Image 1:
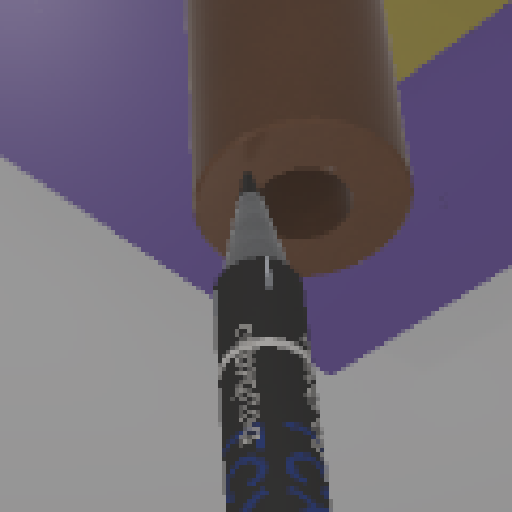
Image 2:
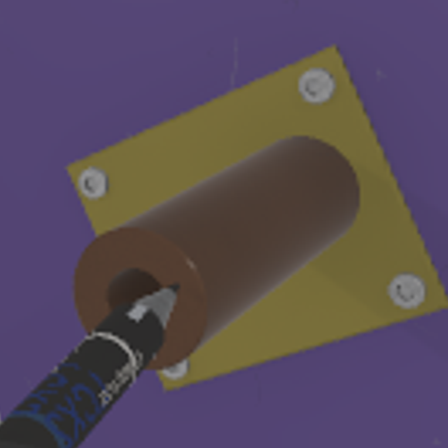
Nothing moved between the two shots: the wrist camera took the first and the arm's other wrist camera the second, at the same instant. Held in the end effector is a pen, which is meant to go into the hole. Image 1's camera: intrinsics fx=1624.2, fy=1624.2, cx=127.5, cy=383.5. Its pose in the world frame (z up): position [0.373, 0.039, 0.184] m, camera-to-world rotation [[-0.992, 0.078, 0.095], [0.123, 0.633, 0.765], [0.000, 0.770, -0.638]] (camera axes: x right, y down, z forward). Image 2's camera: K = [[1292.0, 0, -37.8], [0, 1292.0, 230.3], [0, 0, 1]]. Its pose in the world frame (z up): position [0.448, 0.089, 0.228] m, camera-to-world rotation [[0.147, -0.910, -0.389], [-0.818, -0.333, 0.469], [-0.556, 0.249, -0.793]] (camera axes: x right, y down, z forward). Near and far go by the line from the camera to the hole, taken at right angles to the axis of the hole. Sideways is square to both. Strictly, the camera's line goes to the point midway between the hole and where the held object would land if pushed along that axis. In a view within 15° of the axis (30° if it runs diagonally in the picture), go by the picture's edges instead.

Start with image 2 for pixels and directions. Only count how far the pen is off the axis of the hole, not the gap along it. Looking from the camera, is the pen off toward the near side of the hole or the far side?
Near side
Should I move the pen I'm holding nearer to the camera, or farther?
I should move it farther.
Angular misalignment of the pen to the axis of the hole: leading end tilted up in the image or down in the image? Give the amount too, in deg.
Up, 6 degrees
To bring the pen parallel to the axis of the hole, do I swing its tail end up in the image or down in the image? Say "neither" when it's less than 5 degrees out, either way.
Up
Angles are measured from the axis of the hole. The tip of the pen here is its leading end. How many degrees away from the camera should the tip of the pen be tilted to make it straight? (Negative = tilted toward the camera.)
-4°
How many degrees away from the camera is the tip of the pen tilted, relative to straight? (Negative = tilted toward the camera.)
4°
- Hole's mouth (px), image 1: (302, 204)
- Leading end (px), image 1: (247, 174)
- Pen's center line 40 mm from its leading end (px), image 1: (275, 476)
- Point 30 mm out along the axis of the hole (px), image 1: (326, 445)
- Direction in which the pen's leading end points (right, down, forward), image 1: [0.00, -0.68, 0.73]
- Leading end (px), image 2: (177, 285)
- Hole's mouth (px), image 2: (136, 300)
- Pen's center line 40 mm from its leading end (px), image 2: (69, 403)
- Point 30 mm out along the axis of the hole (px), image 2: (30, 369)
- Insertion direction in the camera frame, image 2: [0.56, -0.25, 0.79]
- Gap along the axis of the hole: 1.2 mm
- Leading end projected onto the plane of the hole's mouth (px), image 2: (180, 283)
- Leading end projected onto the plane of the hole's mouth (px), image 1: (246, 165)
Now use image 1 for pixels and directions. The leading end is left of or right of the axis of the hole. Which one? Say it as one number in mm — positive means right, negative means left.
-5.1
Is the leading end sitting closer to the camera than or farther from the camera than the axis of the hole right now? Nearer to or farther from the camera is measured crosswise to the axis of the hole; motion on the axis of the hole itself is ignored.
Closer
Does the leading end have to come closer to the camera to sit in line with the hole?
No
